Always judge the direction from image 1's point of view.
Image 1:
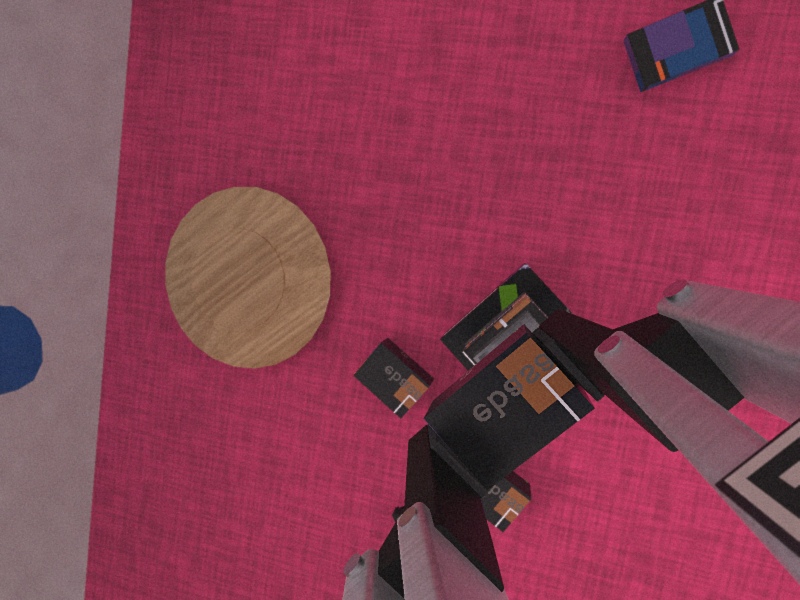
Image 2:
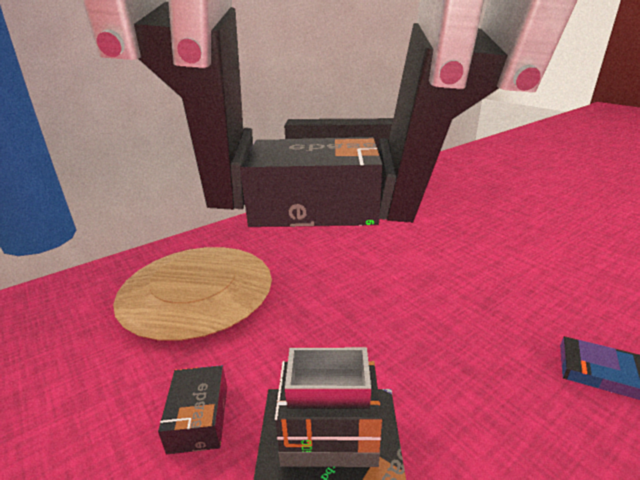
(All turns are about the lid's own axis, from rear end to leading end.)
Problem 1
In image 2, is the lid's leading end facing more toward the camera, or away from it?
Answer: Away
